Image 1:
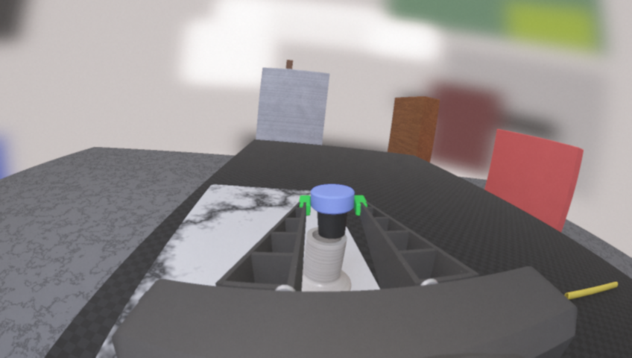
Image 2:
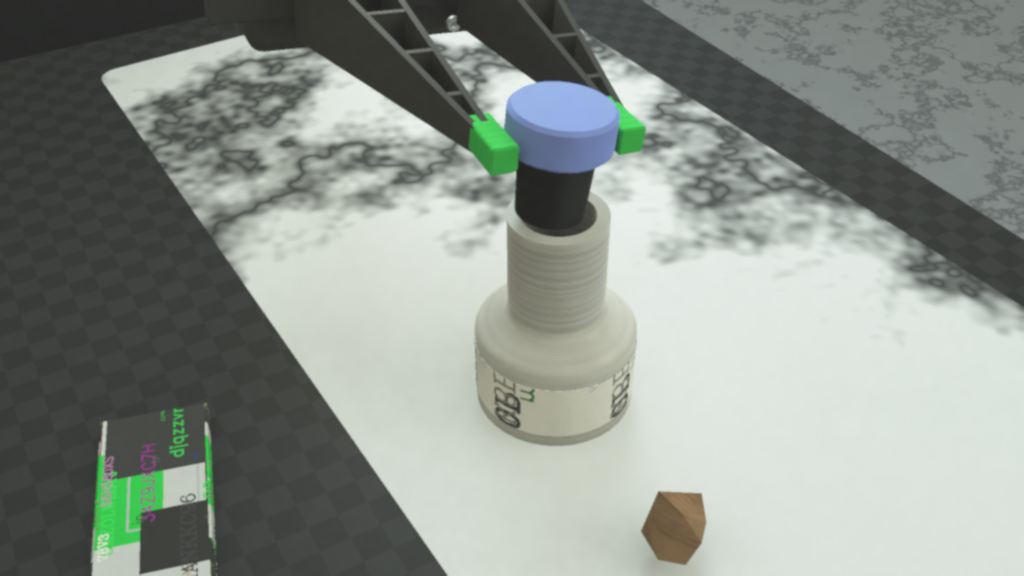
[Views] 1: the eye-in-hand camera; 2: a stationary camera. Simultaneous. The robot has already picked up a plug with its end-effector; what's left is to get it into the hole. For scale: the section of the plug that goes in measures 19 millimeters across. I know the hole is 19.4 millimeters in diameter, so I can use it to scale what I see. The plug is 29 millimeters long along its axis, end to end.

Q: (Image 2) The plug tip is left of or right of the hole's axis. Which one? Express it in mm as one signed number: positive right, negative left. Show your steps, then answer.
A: Leading end at (549, 210), hole at (558, 213)
Gap along the axis ≈ 2.2 mm
Pushed straight in, it lands at (549, 217)
Its miss has a component of 9.2 px left
Scale that way ≈ 3.99 px/mm
Offset = 9.2 / 3.99 = 2.3 mm
So: -2.3
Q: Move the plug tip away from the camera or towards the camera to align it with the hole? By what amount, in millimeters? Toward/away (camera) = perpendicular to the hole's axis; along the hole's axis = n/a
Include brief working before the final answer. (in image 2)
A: Image 2: leading end at (549, 210), hole at (558, 213)
Image 1: leading end at (331, 232), hole at (327, 235)
Let g be the gap along the axis, d the offset away from image 2's camera, and s the offset to the right in image 2
s ≈ -2.3 mm
In image 2 it looks 0.9 mm out along the axis: 0.82 g + 0.58 d = 0.9
In image 1 it looks 2.3 mm out along the axis: 0.89 g - 0.43 d + 0.17 s = 2.3
Solving: g = 2.2 mm, d = -1.6 mm
So: Away, 1.6 mm
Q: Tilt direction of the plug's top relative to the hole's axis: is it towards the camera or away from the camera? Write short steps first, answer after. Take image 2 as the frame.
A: If it were straight, the plug would be seen about 55° from end-on
It's seen about 57° from end-on
Its top leans 57 - 55 = 2° away from the camera, so its leading end points towards the camera
So: Away
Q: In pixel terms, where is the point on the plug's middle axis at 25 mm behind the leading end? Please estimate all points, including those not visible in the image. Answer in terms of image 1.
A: (332, 196)
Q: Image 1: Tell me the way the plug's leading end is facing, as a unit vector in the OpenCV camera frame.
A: [0.00, 0.97, 0.26]
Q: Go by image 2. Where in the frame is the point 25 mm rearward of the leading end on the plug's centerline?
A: (561, 120)
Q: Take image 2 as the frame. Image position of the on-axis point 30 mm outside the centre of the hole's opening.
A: (561, 108)
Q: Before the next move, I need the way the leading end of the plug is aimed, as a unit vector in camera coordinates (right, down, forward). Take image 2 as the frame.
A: [-0.09, 0.79, 0.60]
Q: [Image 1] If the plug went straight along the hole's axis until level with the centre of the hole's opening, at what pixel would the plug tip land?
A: (331, 235)
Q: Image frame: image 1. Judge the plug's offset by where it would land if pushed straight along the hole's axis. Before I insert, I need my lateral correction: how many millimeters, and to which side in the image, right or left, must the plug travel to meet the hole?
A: 2.7 mm, left
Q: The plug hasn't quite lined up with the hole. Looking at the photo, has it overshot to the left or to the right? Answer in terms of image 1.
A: It has overshot to the right.
